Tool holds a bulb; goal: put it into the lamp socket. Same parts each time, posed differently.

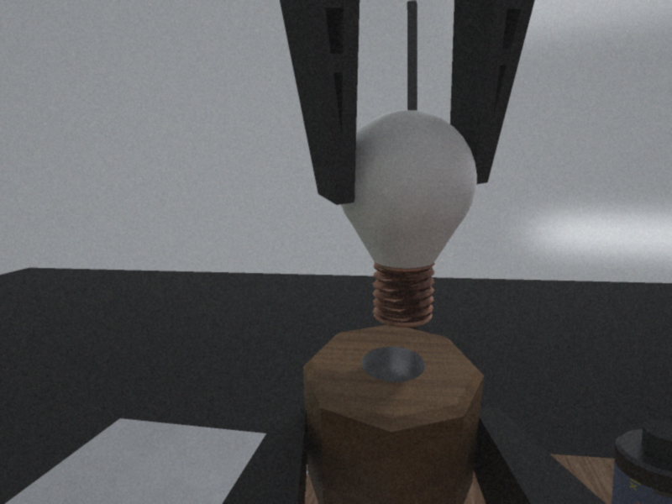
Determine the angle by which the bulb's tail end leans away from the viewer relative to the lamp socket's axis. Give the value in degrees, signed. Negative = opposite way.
6
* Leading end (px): (402, 316)

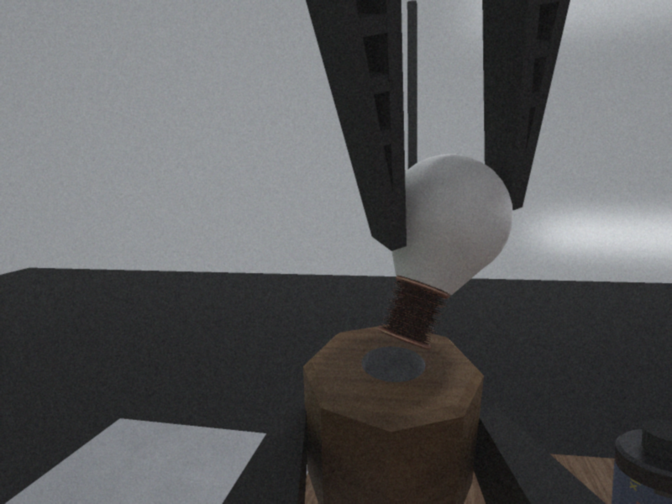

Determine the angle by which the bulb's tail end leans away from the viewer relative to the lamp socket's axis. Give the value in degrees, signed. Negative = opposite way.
28
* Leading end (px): (403, 340)

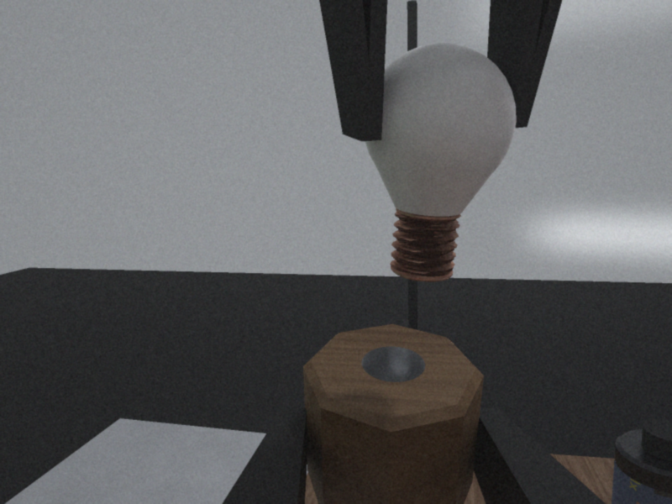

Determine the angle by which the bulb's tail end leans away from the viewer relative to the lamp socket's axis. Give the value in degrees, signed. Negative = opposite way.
6
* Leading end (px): (421, 271)

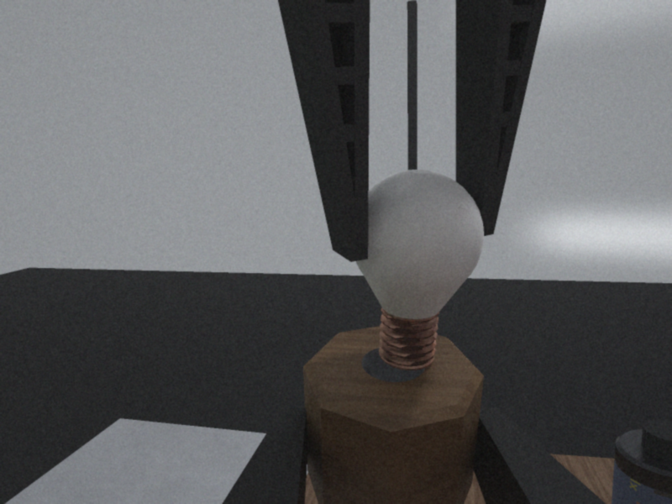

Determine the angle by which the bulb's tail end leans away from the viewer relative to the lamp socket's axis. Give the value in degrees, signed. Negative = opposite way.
2
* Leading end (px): (406, 356)
